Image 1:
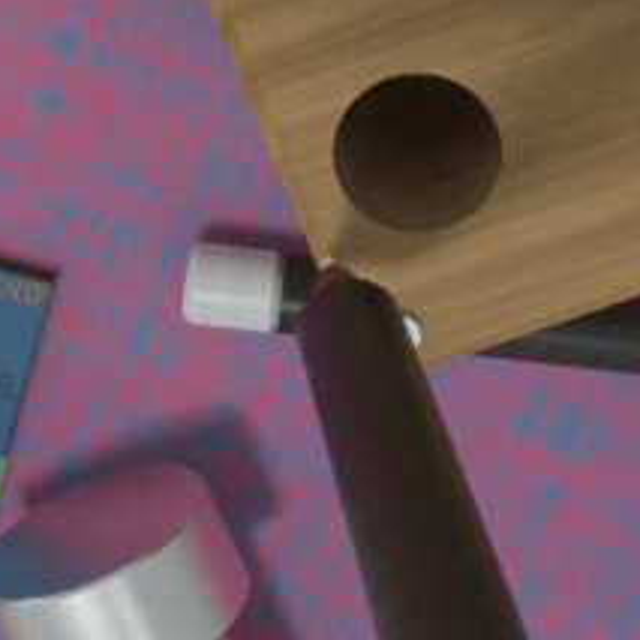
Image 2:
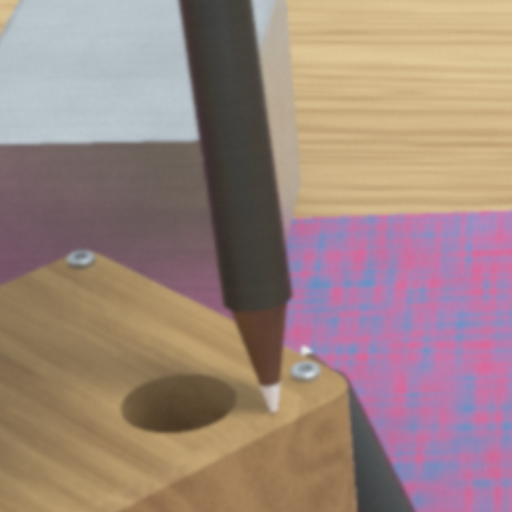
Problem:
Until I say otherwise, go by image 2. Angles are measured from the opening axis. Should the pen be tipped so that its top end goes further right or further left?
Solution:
right
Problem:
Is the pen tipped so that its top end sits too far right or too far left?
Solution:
left
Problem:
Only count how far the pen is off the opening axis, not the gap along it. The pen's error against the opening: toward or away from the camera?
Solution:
Toward
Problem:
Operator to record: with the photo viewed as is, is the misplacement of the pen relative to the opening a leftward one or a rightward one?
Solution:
Rightward
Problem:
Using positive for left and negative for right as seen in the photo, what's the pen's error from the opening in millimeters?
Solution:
-13.0 mm
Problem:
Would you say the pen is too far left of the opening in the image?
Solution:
No
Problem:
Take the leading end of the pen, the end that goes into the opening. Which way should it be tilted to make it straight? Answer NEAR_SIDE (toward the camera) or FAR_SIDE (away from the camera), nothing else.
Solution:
FAR_SIDE
